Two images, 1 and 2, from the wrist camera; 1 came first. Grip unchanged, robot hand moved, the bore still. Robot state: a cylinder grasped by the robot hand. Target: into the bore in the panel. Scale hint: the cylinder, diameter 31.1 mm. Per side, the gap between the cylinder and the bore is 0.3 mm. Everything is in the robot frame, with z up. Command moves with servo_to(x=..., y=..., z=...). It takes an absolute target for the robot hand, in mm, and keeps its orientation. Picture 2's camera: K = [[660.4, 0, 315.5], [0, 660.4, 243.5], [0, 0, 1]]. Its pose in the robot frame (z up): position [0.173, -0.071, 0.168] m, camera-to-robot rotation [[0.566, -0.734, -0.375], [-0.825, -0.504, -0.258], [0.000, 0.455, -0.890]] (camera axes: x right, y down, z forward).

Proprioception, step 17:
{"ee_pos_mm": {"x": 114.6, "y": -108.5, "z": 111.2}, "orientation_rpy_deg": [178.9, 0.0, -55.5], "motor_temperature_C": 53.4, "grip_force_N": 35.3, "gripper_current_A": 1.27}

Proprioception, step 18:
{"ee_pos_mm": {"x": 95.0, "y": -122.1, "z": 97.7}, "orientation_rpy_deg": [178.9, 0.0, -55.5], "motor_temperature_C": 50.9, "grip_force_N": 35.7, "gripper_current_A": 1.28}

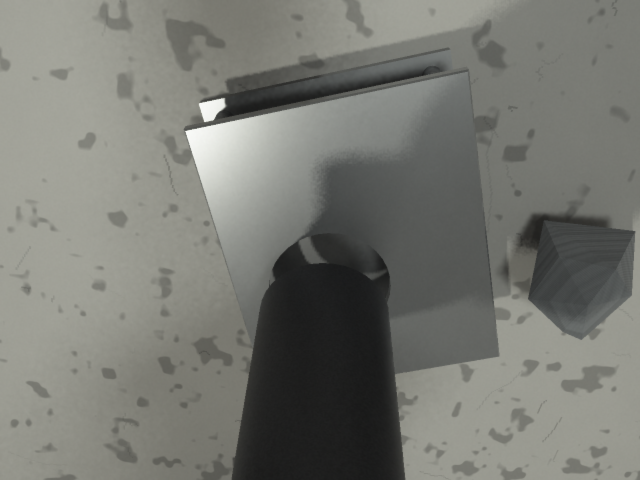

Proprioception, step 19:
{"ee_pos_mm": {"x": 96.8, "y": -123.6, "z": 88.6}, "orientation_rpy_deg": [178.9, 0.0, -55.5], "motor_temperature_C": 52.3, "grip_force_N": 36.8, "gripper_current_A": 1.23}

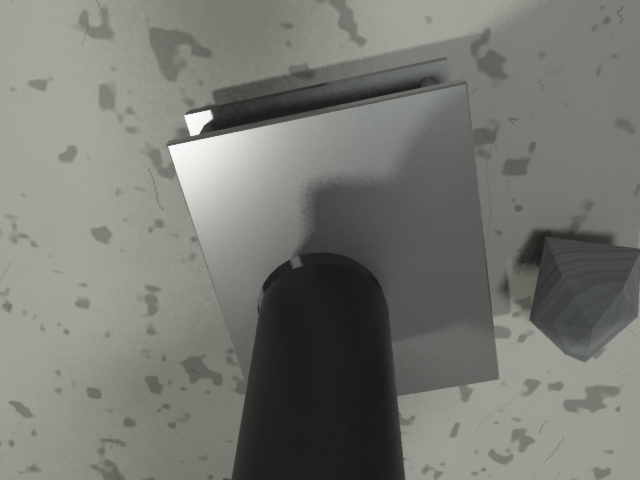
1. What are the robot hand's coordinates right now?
{"x": 96.8, "y": -123.6, "z": 88.6}

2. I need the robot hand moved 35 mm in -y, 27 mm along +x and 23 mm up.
servo_to(x=123.8, y=-158.6, z=111.6)
